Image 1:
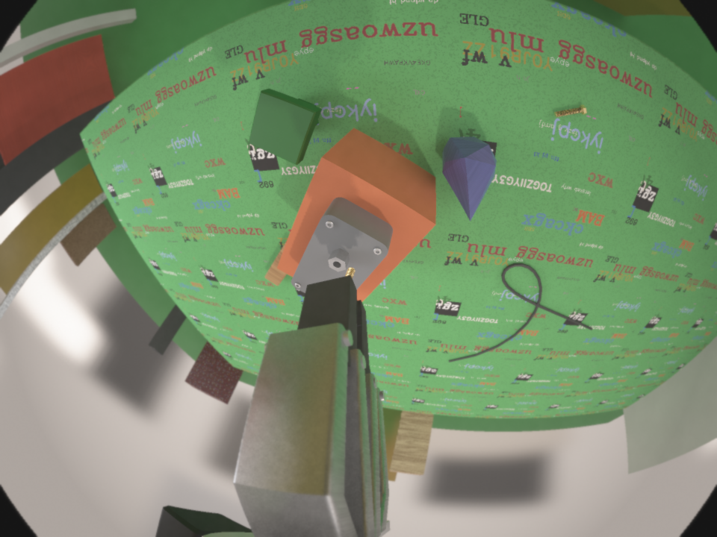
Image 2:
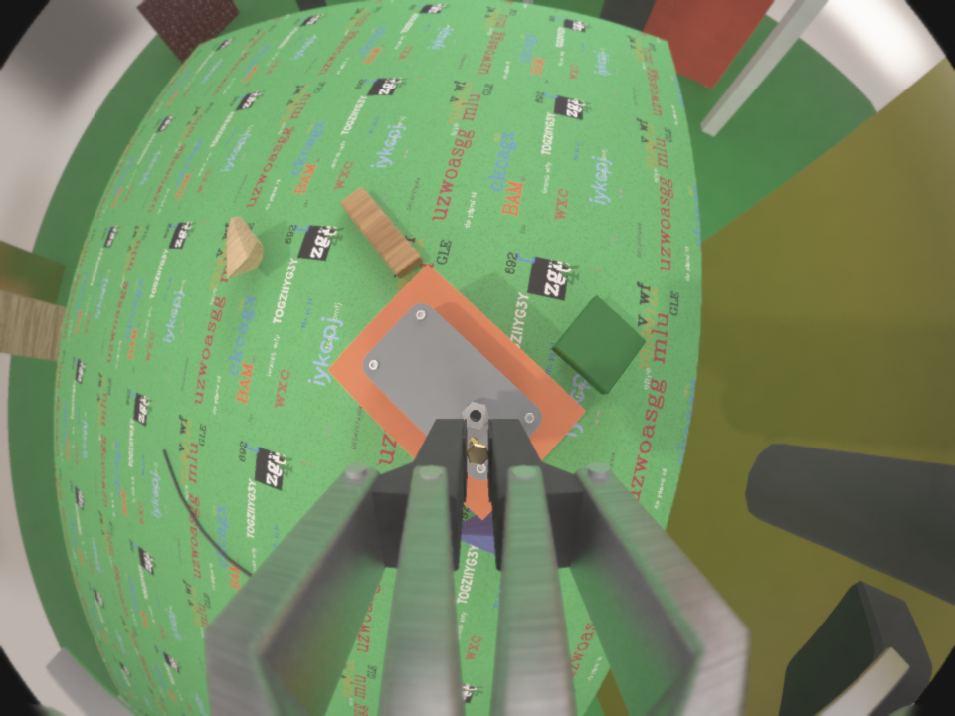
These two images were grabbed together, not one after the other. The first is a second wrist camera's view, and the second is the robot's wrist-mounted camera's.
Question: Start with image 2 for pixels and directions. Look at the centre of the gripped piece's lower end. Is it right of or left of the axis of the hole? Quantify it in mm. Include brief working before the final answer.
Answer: Tip at (474,442), hole at (475,415)
Gap along the axis ≈ 4.1 mm
Pushed straight in, it lands at (474,440)
Its miss has a component of 1.4 px left
Scale that way ≈ 2.63 px/mm
Offset = 1.4 / 2.63 = 0.5 mm
Answer: left, 0.5 mm
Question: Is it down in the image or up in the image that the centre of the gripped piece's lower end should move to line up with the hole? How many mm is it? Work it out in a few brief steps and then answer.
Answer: Tip at (474,442), hole at (475,415)
Gap along the axis ≈ 4.1 mm
Pushed straight in, it lands at (474,440)
Its miss has a component of 24.9 px down in the image
Scale that way ≈ 2.6 px/mm
Offset = 24.9 / 2.6 = 9.6 mm
Answer: up, 9.6 mm
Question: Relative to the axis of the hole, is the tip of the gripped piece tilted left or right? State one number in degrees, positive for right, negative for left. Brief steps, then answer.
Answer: Tip at (474,442)
20 mm back along its center line: (476,451)
If it were straight, that would be at (473,451)
The difference has a component of 3.3 px right
At about 3.21 px/mm, that's 3.3 / 3.21 = 1.0 mm
Its rear end leans asin(1.0 / 20) = 3° that way, so its tip points left
Answer: -3
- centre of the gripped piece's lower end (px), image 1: (351,269)
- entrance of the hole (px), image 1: (336,264)
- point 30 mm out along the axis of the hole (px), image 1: (318,308)
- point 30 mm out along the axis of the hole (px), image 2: (475,422)
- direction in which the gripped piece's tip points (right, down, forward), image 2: [-0.05, 0.09, 0.99]
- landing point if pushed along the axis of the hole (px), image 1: (353,264)
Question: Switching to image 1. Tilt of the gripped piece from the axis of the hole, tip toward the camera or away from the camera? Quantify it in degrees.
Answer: Unclear from this view: probably between 18° toward and 10° away. A closer look or another angle would help.
